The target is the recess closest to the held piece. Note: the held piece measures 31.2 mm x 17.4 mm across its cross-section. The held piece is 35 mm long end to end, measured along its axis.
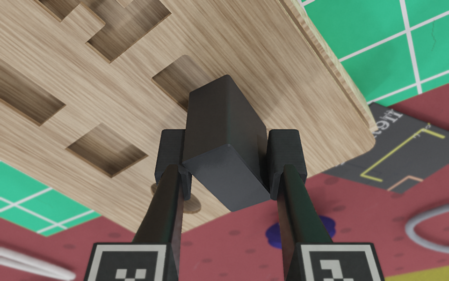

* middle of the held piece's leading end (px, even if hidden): (229, 110)
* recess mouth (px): (196, 94)
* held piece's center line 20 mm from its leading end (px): (229, 148)
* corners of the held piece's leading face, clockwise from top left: (189, 92), (227, 74), (265, 127), (230, 141)
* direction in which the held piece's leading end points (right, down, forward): [0.00, -0.71, 0.70]
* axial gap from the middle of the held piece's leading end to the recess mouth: 2.9 mm
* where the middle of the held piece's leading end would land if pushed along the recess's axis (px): (229, 106)
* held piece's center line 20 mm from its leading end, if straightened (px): (229, 148)
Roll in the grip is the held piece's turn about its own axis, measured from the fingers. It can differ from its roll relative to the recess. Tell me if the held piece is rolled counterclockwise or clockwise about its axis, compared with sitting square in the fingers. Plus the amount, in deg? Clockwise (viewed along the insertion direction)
31° counterclockwise
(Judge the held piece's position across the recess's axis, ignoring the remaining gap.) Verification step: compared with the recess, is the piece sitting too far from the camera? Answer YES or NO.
YES
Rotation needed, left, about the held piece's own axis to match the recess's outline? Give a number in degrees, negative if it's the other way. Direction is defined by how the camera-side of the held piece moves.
7
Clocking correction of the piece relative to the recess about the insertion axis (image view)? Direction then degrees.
CCW 7 deg
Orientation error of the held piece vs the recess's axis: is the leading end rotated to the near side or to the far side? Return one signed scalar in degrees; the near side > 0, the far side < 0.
0
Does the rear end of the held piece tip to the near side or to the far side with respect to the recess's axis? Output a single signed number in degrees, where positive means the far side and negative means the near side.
0
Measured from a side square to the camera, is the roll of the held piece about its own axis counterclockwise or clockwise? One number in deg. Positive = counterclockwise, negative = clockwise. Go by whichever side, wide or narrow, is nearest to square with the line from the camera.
30
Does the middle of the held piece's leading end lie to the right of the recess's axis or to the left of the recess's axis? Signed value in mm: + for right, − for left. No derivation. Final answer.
12.8
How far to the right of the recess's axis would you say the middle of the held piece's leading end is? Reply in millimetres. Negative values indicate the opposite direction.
12.8
